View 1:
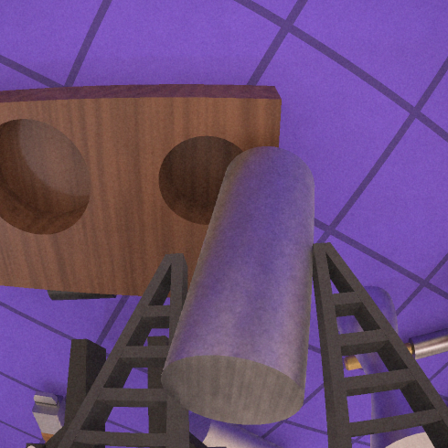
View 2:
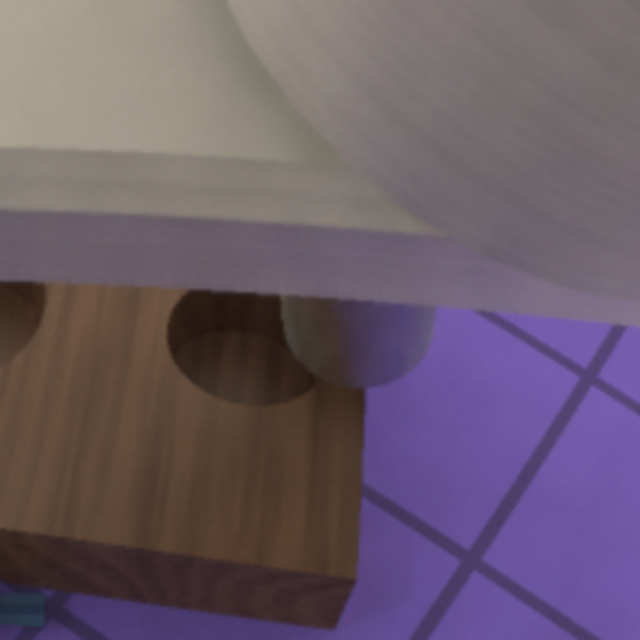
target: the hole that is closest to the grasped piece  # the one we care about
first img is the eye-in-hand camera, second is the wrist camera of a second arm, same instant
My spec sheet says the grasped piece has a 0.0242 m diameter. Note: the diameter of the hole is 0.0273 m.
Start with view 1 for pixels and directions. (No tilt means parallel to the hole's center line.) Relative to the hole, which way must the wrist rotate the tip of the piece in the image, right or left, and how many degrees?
Left, 10 degrees
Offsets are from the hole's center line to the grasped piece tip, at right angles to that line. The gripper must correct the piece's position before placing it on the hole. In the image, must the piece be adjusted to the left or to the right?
To the left
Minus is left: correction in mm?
-16.9 mm
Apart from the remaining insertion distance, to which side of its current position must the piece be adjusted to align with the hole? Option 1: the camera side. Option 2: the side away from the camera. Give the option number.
2
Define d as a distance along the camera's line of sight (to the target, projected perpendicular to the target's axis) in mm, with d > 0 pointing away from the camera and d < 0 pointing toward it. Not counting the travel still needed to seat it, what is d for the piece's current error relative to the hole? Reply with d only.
-0.7
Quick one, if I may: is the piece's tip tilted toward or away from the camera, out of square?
Toward
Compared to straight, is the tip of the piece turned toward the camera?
Yes
